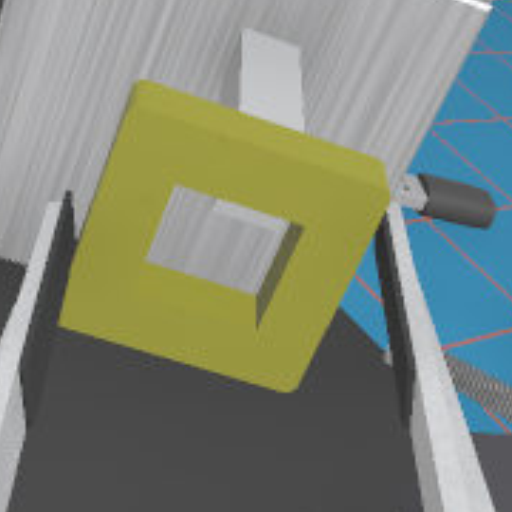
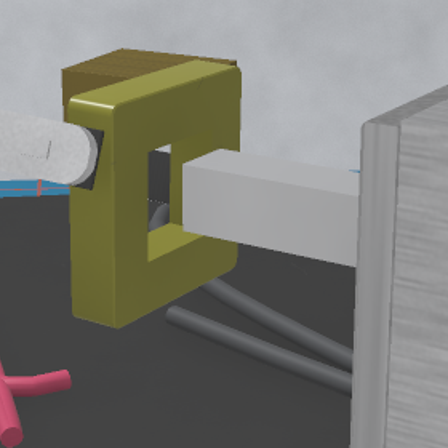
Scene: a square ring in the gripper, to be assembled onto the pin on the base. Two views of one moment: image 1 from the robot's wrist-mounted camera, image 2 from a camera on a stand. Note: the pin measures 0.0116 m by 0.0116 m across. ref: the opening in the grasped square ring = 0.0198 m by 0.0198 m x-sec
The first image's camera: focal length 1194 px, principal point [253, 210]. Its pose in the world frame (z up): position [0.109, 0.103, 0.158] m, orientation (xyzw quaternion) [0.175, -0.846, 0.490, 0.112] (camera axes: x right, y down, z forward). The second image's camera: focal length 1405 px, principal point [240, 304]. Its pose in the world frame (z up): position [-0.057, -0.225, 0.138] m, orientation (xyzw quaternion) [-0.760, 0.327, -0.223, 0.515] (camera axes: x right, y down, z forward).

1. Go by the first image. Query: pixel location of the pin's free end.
[259, 192]
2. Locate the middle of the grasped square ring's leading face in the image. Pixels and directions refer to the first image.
[219, 227]
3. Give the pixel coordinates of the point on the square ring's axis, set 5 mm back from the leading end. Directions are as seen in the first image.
[218, 244]
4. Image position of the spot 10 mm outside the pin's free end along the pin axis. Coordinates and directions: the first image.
[258, 226]
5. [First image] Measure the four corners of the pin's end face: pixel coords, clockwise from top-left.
[237, 150], [307, 174], [279, 232], [211, 210]
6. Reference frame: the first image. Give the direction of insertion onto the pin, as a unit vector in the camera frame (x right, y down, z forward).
[0.01, -0.53, 0.85]
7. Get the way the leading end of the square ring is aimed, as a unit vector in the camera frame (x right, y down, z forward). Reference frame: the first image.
[0.00, -0.51, 0.86]
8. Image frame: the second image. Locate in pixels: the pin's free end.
[201, 189]
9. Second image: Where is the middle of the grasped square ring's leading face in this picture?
[180, 194]
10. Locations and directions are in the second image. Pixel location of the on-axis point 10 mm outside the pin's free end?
[154, 180]
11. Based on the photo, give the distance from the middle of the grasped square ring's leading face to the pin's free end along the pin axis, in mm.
8
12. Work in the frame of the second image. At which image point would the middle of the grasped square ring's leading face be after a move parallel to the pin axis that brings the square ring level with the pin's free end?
[218, 201]
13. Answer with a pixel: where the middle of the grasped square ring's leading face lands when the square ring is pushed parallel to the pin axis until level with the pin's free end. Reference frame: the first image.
[220, 200]
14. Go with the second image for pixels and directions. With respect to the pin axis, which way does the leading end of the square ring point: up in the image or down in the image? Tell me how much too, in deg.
1 degree down
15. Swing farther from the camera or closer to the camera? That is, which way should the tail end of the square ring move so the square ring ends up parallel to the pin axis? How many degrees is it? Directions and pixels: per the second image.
0 degrees
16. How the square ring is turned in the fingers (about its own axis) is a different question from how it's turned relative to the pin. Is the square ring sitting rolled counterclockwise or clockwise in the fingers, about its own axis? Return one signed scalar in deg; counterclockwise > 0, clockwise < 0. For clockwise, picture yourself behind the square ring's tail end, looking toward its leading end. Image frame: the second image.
-21
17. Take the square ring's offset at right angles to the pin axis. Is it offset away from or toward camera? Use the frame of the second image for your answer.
Away
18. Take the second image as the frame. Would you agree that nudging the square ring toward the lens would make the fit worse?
No
